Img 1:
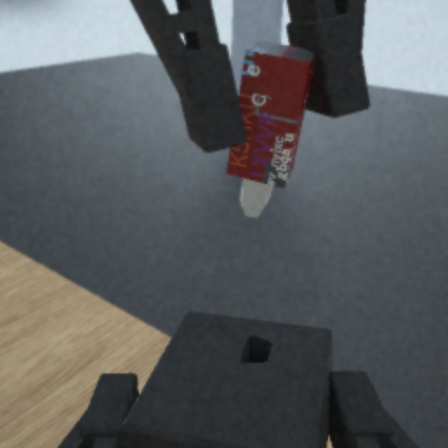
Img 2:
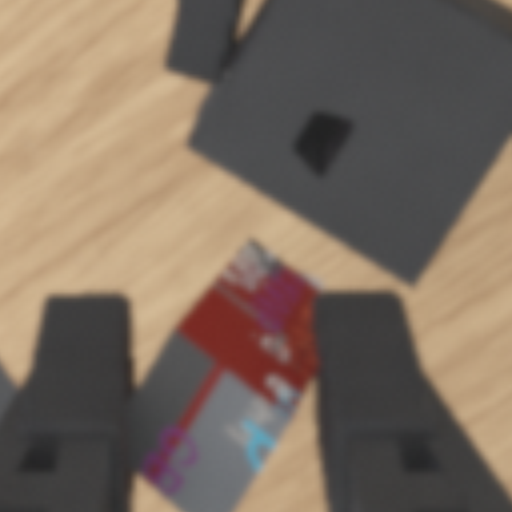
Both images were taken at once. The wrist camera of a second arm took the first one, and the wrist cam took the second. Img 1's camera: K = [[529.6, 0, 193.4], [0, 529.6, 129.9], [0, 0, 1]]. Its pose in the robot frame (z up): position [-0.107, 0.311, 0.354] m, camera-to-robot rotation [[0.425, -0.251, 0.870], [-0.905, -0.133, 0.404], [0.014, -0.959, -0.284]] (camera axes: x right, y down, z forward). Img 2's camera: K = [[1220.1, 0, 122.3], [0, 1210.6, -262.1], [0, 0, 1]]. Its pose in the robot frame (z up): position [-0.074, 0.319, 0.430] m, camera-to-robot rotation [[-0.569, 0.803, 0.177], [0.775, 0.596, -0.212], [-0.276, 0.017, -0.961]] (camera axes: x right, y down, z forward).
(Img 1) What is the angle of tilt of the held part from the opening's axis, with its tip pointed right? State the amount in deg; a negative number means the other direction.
-12.4

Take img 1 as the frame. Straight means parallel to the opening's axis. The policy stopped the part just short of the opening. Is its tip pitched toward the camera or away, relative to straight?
Its tip is pitched away from the camera.

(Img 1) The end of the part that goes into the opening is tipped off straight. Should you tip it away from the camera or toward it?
toward

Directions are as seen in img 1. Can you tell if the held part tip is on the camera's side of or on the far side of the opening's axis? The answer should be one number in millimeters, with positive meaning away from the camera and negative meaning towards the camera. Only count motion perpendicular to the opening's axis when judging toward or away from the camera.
5.3

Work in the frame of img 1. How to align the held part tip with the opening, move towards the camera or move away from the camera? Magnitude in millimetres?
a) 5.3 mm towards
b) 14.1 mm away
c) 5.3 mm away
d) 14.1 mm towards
a

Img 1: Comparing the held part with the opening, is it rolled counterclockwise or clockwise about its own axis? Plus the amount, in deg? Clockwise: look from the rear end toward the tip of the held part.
0.4° counterclockwise
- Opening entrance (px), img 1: [257, 350]
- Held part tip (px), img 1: [253, 213]
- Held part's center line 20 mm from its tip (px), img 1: [271, 114]
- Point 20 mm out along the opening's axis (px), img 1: [250, 258]
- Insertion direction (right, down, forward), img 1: [0.09, 0.96, 0.27]
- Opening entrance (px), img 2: [321, 140]
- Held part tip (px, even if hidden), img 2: [292, 287]
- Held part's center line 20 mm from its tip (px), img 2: [236, 370]
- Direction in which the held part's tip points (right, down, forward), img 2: [0.36, 0.07, 0.93]
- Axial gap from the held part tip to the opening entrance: 26.6 mm
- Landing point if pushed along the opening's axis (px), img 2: [301, 177]
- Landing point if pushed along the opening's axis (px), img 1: [260, 332]

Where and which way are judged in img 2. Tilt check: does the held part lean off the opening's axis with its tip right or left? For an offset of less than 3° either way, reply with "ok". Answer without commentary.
Right
